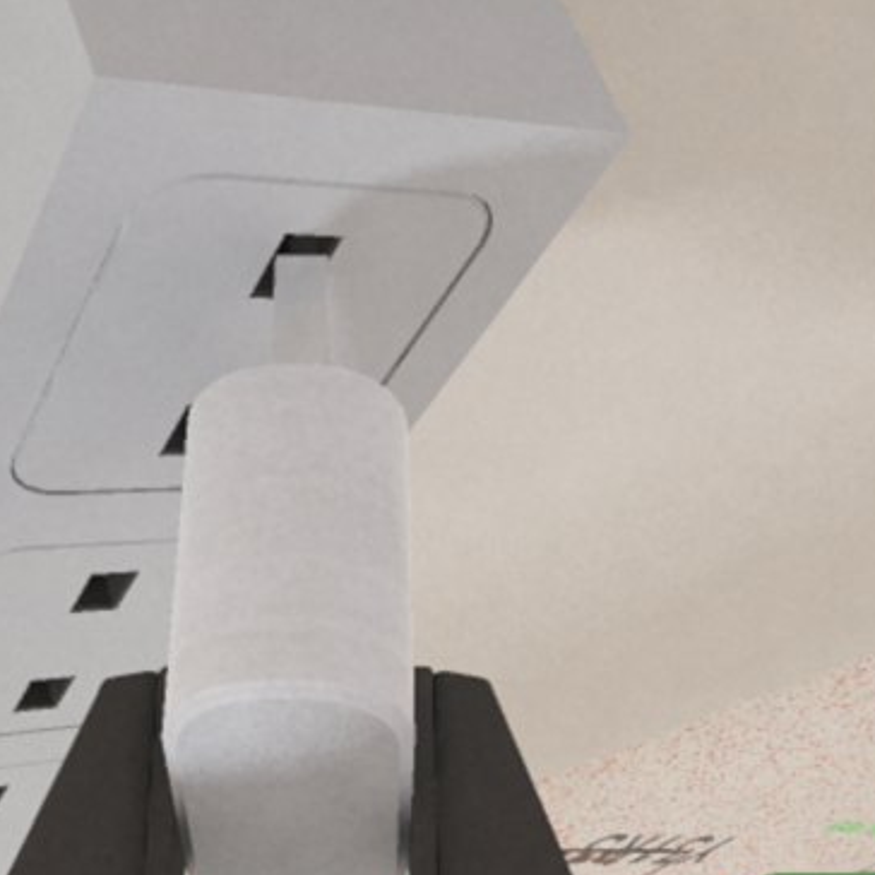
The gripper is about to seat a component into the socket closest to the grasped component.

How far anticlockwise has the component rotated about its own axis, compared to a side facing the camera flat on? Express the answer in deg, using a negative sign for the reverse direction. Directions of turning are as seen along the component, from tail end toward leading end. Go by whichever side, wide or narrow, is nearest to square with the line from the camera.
2.7
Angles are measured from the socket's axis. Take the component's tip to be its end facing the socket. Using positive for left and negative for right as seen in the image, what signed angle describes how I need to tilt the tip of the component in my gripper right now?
16.7°
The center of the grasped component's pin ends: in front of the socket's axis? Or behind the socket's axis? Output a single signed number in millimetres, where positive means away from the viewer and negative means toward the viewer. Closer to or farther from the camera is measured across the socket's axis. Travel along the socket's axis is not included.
-0.1
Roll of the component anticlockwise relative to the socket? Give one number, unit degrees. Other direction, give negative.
25.0
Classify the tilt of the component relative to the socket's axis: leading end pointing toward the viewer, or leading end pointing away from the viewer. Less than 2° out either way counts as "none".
away
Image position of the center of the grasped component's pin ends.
[307, 379]
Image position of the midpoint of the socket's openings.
[244, 353]
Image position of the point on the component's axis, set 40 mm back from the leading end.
[295, 795]
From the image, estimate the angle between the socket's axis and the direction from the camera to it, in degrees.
56.4°
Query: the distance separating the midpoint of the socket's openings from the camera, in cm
14.4 cm
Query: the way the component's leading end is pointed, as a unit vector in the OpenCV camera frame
[0.00, -0.81, 0.58]
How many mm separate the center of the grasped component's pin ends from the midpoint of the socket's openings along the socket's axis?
4.7 mm
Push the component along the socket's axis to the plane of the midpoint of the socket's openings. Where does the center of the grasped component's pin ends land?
[289, 335]
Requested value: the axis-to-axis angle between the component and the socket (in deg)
21.6°
